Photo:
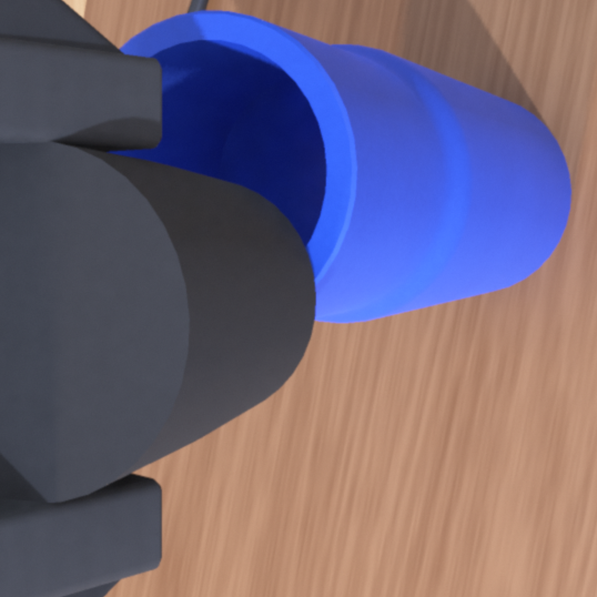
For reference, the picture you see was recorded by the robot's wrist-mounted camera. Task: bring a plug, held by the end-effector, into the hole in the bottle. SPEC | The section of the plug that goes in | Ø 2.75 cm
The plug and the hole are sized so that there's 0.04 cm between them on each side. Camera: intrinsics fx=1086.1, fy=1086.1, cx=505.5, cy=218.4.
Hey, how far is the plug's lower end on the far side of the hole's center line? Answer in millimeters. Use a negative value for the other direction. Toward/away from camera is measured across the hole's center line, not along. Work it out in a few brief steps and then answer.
Leading end at (208, 297), hole at (203, 173)
Gap along the axis ≈ 1.0 mm
Pushed straight in, it lands at (213, 297)
Its miss has a component of 6.7 px closer to the camera
Scale that way ≈ 8.45 px/mm
Offset = 6.7 / 8.45 = 0.8 mm
Answer: -0.8
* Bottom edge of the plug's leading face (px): (211, 415)
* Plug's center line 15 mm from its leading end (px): (121, 309)
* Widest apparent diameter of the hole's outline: 267 px
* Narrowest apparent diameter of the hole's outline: 237 px
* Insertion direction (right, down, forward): [0.26, 0.00, 0.96]
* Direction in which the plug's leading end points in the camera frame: [0.26, 0.00, 0.96]
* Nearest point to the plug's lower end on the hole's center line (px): (198, 172)
